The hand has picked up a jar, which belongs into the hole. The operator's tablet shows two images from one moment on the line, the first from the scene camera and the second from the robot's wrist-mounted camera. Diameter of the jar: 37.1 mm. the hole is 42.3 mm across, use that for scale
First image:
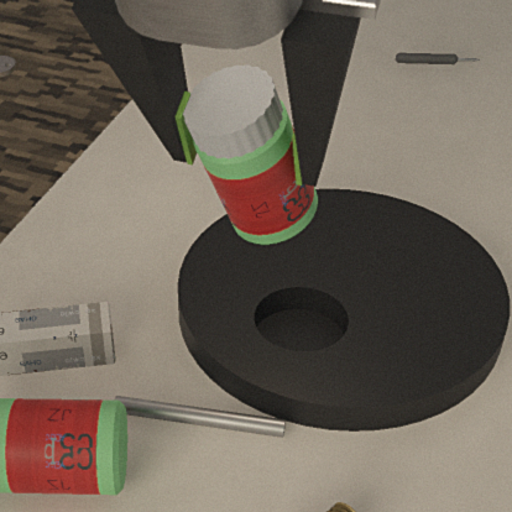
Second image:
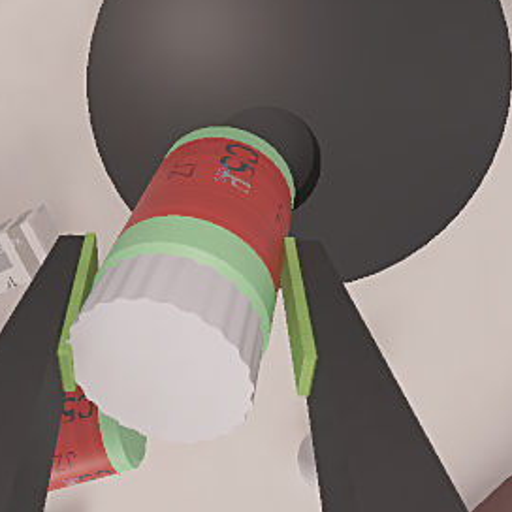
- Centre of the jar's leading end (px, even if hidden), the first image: (275, 211)
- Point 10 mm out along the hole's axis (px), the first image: (302, 301)

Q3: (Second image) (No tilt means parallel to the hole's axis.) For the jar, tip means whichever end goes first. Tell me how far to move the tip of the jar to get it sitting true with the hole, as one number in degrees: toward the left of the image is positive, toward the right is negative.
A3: 14.1°

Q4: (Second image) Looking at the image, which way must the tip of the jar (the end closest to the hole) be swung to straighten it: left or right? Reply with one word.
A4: left
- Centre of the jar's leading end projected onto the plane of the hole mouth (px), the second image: (219, 145)

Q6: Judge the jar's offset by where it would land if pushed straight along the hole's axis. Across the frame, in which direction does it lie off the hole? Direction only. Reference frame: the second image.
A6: left
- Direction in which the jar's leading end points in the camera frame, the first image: [0.34, 0.51, 0.79]

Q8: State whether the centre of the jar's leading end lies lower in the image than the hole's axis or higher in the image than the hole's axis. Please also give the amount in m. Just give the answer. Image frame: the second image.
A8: Higher, 0.0067 m
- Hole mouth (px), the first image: (301, 318)
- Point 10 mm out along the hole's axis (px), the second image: (266, 170)
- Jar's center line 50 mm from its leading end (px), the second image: (179, 314)
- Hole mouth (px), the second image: (263, 163)
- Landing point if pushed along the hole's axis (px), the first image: (270, 301)

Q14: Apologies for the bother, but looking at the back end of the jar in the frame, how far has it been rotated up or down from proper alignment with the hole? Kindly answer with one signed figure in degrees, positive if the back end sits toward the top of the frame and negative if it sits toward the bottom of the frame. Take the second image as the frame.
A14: -16.5°

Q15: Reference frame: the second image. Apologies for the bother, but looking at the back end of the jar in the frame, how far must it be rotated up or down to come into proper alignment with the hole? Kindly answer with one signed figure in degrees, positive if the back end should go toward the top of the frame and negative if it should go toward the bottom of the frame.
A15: +16.5°
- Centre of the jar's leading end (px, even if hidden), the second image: (227, 183)
